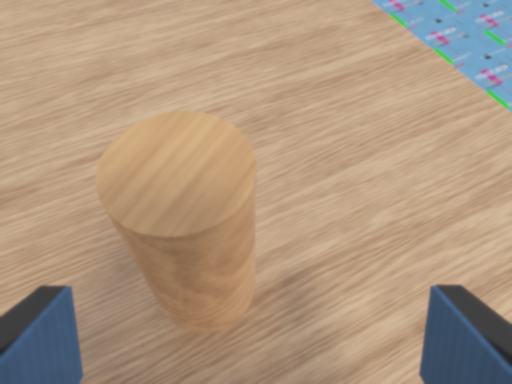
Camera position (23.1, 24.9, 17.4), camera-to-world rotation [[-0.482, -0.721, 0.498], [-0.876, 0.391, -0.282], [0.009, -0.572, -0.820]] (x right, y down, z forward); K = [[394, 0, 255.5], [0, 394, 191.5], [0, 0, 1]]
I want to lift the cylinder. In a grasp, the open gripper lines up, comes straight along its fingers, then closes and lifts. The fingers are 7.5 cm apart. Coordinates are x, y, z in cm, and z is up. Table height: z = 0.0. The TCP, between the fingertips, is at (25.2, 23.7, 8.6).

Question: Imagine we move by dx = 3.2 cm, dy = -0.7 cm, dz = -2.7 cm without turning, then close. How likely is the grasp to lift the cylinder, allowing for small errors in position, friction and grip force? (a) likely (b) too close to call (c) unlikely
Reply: b
